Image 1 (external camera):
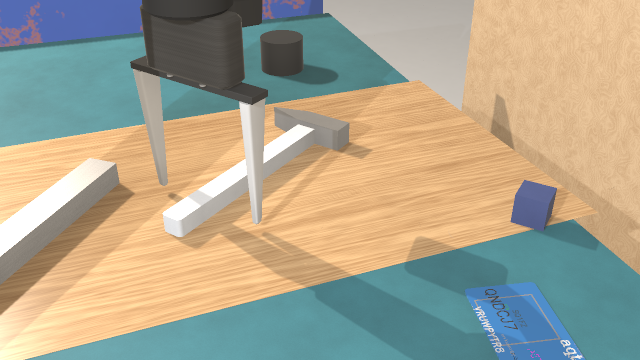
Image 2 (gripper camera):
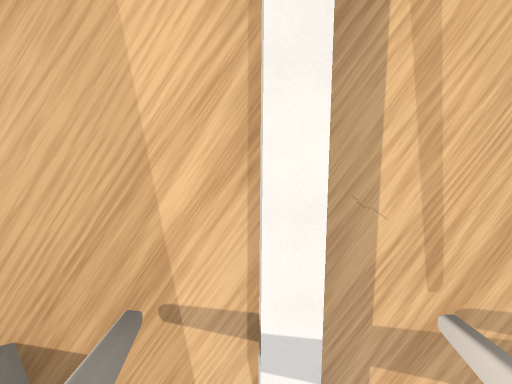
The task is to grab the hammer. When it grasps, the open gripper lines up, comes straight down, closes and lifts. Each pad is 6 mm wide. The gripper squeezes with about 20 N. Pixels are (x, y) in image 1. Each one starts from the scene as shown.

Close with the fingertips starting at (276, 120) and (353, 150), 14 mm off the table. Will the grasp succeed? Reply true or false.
true

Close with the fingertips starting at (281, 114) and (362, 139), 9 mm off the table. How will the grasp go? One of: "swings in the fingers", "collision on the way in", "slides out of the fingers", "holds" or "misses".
slides out of the fingers

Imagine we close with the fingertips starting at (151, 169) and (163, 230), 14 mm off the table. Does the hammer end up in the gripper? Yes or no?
No
